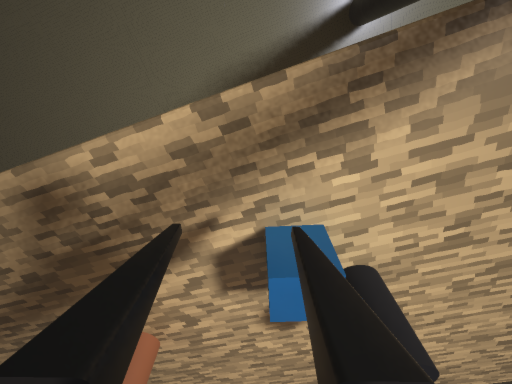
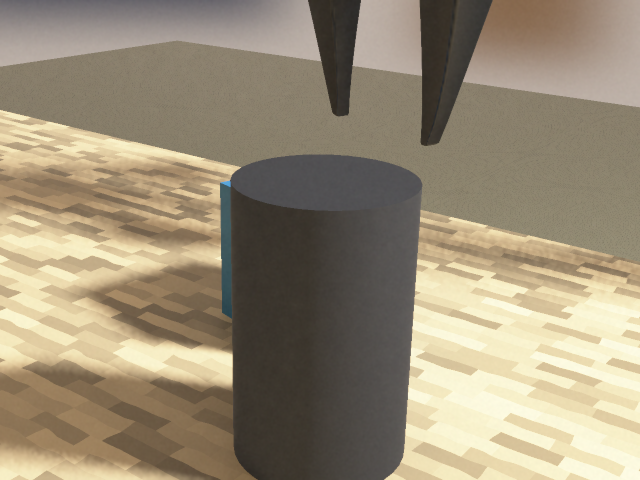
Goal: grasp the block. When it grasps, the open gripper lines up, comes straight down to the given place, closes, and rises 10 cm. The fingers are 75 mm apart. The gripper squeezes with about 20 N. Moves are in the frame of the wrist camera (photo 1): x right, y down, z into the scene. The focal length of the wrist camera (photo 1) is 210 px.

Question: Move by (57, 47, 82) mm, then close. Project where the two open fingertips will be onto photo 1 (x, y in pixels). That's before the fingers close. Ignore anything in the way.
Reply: (262, 258) and (331, 260)

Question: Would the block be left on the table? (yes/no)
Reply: no
